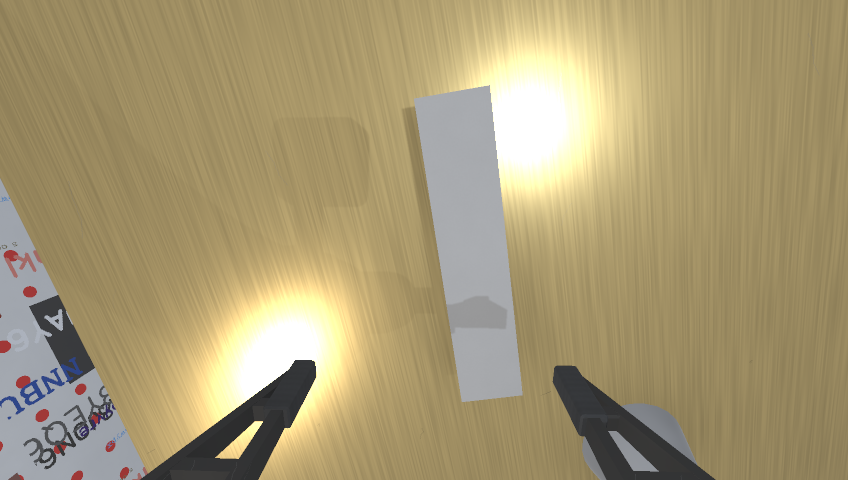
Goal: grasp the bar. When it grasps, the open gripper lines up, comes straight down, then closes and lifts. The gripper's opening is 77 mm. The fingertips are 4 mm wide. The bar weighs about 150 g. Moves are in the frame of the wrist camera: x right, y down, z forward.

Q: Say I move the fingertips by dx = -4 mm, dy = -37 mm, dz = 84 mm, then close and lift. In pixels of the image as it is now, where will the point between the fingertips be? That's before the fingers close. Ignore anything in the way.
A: (422, 250)

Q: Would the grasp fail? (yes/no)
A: yes

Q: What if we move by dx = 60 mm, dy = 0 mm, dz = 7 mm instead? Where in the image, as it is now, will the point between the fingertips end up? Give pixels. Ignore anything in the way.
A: (605, 363)

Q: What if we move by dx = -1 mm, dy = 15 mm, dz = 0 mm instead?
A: (429, 416)

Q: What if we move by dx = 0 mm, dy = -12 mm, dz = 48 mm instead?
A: (430, 305)

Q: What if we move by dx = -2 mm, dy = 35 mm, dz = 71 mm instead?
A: (425, 387)

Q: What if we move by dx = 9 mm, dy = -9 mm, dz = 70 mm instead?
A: (446, 304)

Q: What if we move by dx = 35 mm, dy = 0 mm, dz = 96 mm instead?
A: (487, 311)

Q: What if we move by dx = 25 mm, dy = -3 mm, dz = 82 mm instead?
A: (474, 311)

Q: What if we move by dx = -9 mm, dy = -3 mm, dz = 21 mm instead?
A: (408, 342)
